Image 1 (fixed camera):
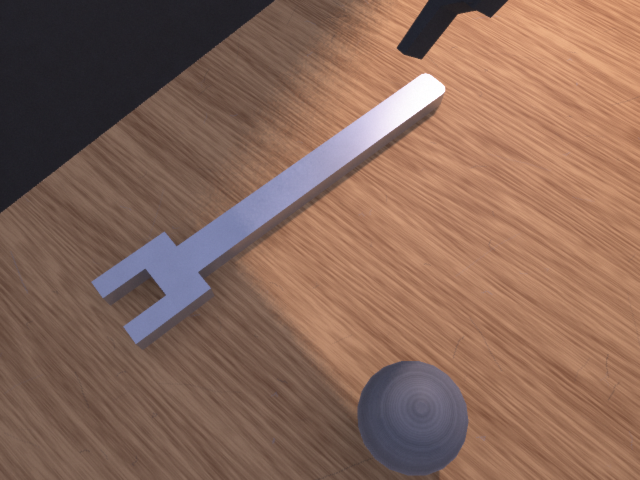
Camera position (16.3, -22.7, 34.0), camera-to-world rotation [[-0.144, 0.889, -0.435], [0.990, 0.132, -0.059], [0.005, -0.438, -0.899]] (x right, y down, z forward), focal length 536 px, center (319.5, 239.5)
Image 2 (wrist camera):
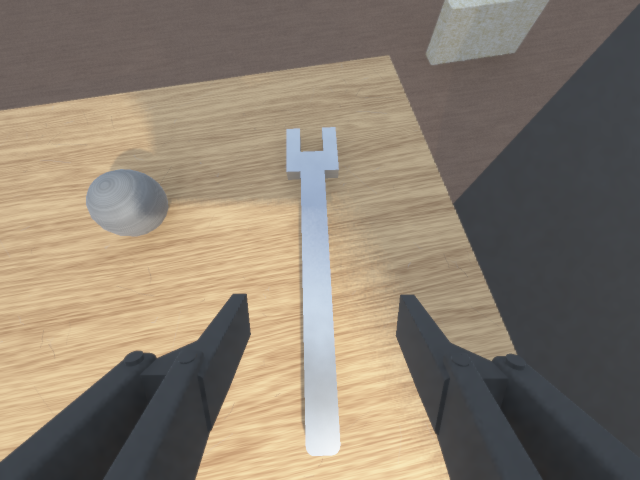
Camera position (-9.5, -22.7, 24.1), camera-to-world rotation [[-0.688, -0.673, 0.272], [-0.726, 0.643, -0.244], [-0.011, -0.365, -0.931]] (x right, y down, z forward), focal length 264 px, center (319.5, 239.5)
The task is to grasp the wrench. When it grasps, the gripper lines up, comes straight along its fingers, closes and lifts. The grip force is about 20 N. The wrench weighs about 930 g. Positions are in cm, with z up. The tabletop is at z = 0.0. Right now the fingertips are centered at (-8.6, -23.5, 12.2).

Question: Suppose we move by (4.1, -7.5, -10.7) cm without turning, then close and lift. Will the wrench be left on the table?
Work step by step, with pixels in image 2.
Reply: Open fingertips: (315, 235) and (386, 235)
Their height above the table: 1.4 cm
Way in: a finger hits the wrench at (315, 249).
Answer: Yes.
